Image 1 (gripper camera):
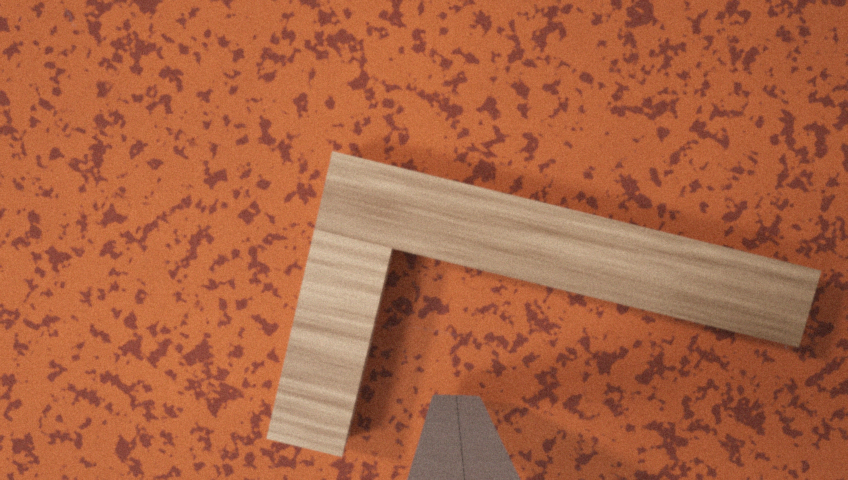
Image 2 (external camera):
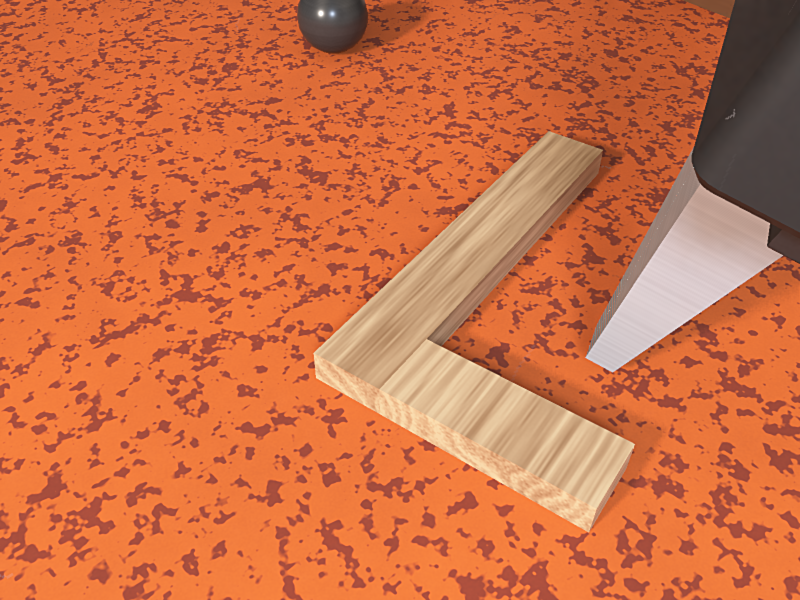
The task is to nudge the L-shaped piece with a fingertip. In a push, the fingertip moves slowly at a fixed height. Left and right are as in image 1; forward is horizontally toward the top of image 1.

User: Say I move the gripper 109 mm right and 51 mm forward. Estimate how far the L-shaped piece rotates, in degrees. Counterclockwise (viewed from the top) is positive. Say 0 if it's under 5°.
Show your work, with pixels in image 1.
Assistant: The push goes from (455, 404) to (820, 238).
In image 1, it goes mostly right.
The center of mass is at (490, 276).
The push's line passes below the center of mass.
Pushing right, below the center of mass, turns it counterclockwise.
Answer: 17

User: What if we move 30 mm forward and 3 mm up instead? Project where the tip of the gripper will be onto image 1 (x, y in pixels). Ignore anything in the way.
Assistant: (456, 311)
